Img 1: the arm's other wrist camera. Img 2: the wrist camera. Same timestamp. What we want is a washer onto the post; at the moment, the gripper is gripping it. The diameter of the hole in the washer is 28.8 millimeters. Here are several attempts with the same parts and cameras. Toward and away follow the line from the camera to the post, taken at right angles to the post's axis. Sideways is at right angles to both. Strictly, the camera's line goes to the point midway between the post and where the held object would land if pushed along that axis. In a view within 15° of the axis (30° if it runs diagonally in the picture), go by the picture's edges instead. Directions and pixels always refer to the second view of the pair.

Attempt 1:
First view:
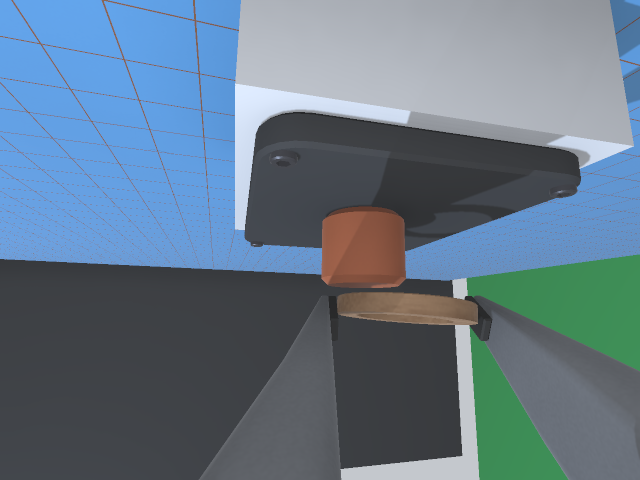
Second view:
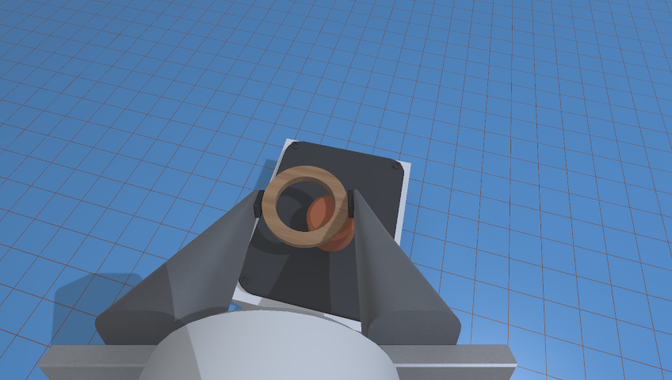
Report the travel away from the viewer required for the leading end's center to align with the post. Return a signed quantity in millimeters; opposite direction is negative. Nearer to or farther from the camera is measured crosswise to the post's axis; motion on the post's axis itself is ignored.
-3.2

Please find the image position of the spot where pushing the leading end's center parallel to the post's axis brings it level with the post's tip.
(306, 211)

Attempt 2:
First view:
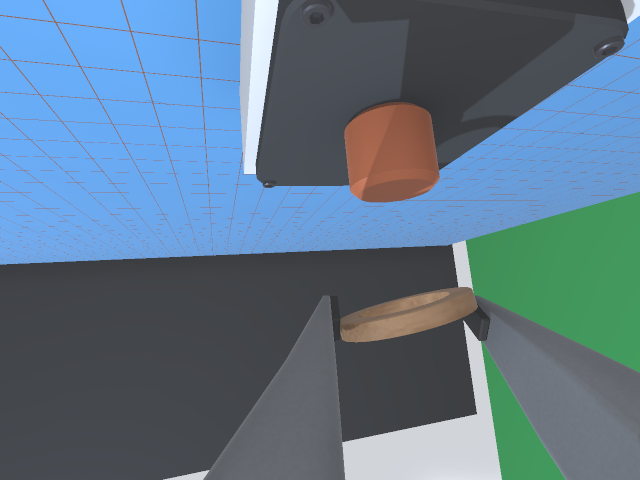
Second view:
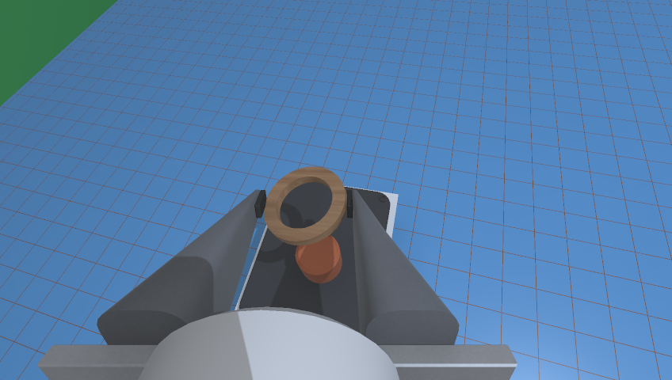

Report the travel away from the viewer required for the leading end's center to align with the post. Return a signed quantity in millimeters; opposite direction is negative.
-11.0

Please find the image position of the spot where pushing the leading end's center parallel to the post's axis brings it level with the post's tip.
(316, 232)

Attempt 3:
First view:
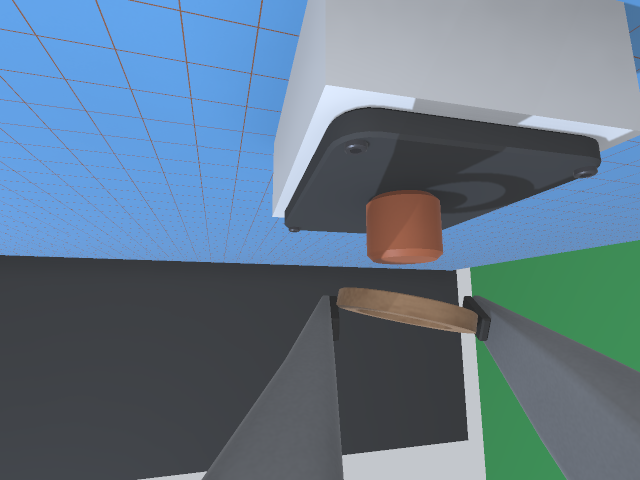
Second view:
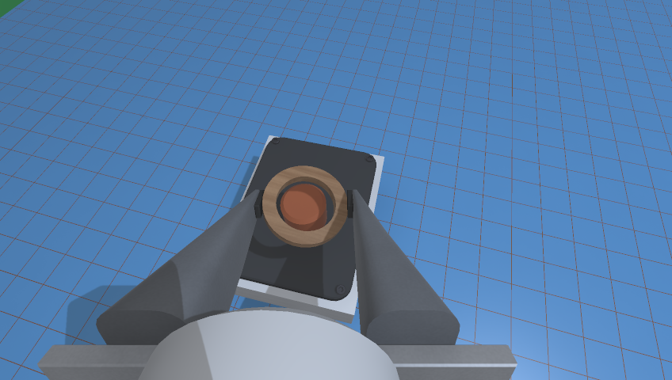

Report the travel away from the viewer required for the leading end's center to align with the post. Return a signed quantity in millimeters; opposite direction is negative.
10.9

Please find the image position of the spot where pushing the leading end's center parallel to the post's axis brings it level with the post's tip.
(307, 219)
